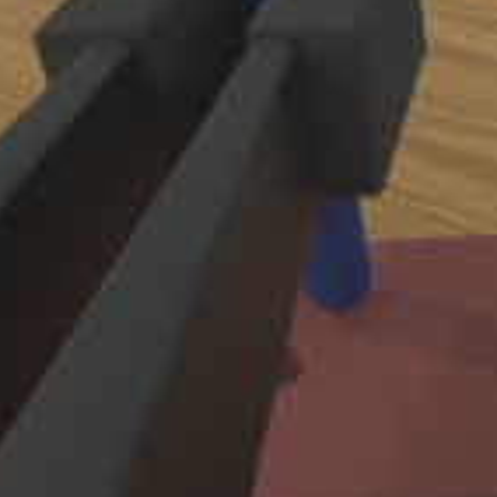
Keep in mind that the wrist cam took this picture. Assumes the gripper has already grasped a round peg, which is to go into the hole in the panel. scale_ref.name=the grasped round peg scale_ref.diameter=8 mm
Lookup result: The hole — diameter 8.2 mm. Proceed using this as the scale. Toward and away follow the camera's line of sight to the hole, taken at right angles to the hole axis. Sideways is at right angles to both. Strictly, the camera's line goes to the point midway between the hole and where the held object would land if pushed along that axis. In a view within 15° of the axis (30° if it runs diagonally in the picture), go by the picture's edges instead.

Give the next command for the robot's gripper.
Swing the round peg's upper end 5° away from the viewer, pivoting on its leading end. Move the round peg 9 mm to the left and 8 mm toward the viewer. Then push it straight in.
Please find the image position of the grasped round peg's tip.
(341, 300)
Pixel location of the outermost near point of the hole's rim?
(270, 392)
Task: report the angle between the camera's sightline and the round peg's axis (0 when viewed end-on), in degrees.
48
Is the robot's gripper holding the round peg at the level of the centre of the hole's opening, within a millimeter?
Yes
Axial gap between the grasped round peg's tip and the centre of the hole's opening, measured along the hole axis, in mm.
0 mm
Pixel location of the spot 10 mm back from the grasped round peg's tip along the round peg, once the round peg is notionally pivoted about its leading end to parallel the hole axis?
(331, 231)
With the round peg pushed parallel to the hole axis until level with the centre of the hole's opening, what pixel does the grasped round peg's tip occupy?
(341, 302)
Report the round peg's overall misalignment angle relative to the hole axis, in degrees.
5
